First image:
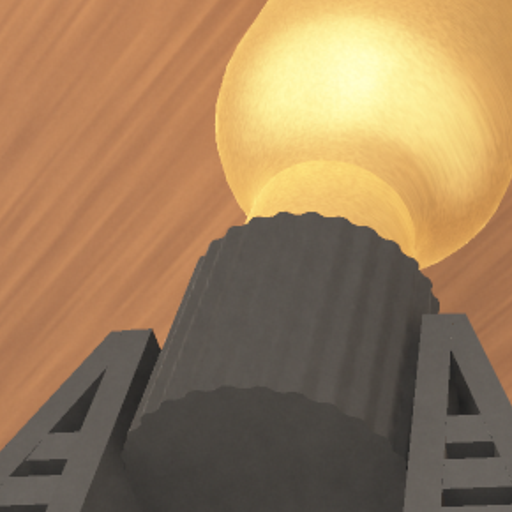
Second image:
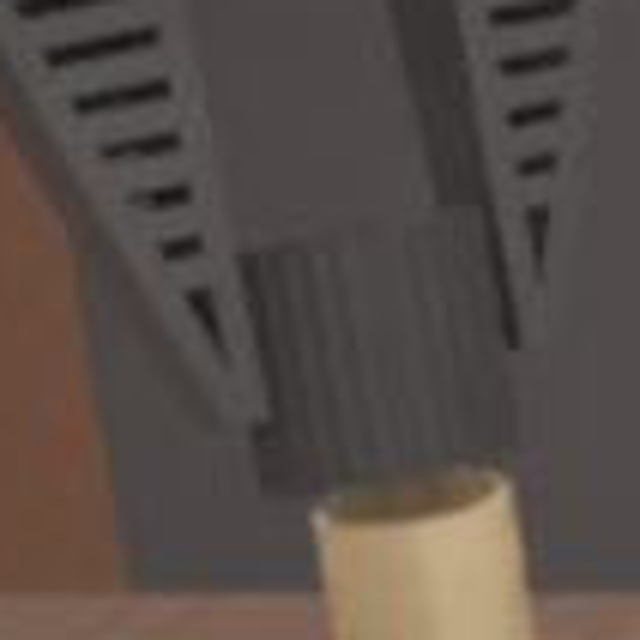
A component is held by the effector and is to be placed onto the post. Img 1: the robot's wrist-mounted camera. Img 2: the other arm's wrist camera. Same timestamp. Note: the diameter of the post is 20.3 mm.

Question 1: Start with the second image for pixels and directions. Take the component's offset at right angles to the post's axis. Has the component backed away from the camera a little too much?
No
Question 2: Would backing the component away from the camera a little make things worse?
No
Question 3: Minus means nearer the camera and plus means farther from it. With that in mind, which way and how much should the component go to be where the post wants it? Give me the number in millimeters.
+3.7 mm
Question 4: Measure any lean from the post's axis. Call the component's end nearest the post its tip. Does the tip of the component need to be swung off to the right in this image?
No.
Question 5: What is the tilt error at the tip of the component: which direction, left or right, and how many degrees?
Right, 2°
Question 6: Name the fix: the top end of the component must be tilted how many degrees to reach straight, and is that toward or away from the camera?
6 degrees toward the camera
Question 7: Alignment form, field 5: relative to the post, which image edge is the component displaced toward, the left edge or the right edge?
Left edge
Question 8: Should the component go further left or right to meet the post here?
right
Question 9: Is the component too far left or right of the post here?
left
